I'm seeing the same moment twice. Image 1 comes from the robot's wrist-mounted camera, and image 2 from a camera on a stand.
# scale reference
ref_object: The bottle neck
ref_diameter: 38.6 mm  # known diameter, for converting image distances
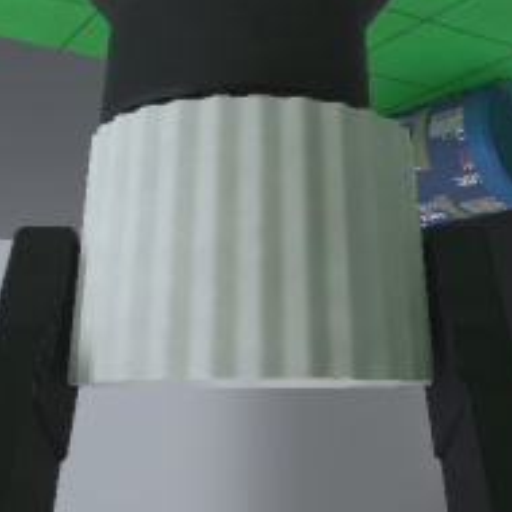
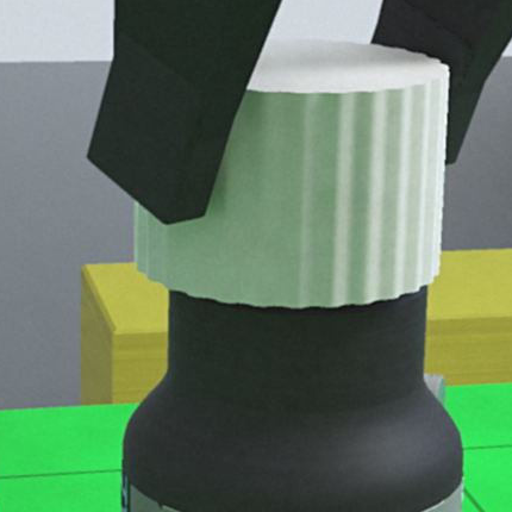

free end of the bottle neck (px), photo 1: [236, 136]
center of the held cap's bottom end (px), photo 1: [252, 149]
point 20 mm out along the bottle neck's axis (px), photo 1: [234, 285]
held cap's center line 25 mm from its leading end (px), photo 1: [251, 341]
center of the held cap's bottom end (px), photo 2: [286, 262]
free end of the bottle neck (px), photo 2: [298, 271]
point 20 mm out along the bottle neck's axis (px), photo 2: [303, 140]
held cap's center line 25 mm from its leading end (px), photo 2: [291, 96]
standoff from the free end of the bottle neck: 1.8 mm
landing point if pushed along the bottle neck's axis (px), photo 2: [286, 273]
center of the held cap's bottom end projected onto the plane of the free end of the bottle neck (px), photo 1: [252, 137]
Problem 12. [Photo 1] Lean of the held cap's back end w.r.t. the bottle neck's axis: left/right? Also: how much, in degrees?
0°
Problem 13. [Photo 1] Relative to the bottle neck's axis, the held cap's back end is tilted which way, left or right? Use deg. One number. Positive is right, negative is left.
0
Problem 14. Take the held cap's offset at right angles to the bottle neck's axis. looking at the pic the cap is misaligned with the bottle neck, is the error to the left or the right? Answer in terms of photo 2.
to the left
